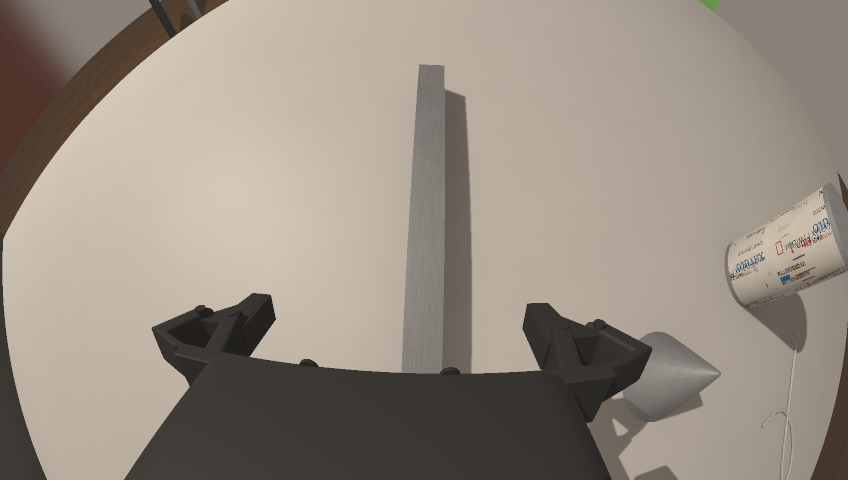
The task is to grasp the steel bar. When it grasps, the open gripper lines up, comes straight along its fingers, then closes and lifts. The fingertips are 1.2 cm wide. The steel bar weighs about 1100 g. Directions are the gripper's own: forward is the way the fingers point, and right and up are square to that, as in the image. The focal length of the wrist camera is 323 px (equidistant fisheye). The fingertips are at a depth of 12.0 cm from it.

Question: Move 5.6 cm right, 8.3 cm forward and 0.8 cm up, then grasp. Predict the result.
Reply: A finger hits the steel bar on the way in.
